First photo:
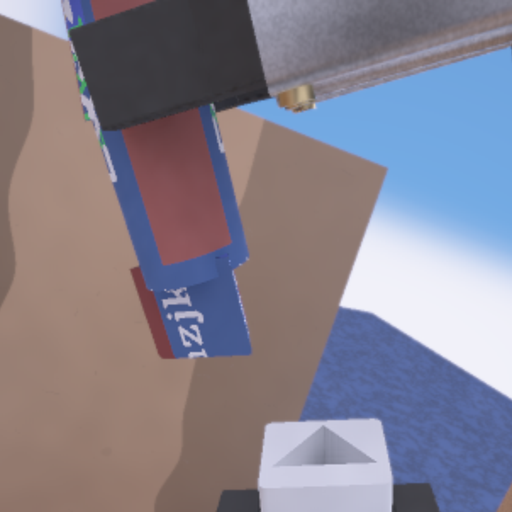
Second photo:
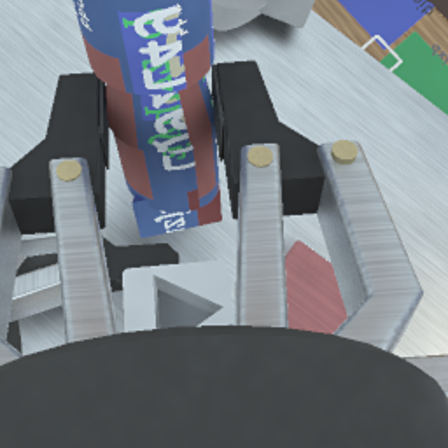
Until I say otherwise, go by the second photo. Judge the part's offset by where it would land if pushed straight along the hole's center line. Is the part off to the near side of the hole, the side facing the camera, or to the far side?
far
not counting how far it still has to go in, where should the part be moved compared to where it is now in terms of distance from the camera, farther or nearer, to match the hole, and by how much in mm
nearer, 19.3 mm
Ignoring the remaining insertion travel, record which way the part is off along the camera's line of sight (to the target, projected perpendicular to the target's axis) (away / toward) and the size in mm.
Away, 19.3 mm
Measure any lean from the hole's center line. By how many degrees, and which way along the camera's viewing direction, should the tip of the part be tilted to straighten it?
9° away from the camera
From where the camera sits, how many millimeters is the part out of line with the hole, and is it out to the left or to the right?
5.1 mm, to the right
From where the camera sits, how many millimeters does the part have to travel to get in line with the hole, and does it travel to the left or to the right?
5.1 mm, to the left
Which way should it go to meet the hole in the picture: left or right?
Left
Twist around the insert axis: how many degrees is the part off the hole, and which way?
23°, clockwise
